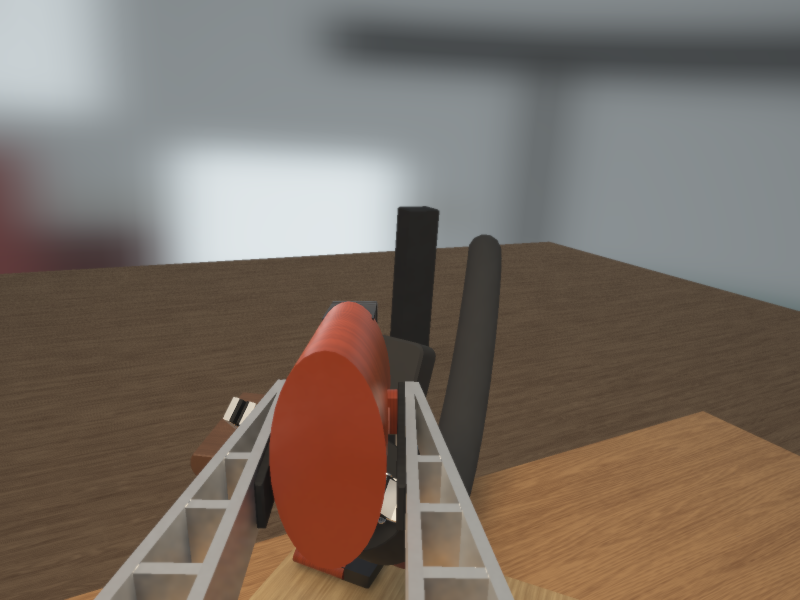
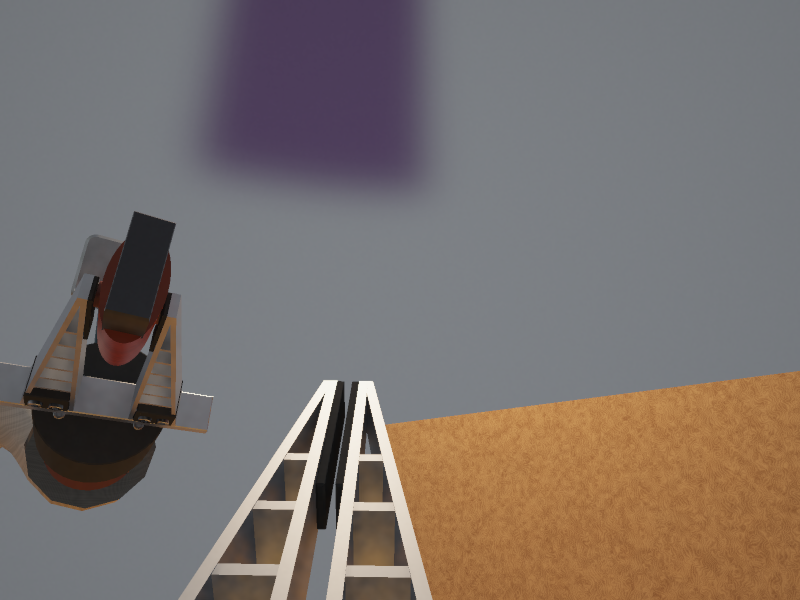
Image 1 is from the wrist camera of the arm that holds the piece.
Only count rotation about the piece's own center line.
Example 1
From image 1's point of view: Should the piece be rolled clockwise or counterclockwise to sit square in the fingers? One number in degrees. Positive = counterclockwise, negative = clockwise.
-1.5

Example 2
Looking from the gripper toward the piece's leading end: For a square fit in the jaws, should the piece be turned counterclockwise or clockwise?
Clockwise

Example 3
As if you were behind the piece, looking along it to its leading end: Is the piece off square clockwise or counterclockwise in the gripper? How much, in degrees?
1.5° counterclockwise

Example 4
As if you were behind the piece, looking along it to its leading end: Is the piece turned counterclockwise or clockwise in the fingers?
Counterclockwise

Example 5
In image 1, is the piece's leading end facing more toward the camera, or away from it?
Away
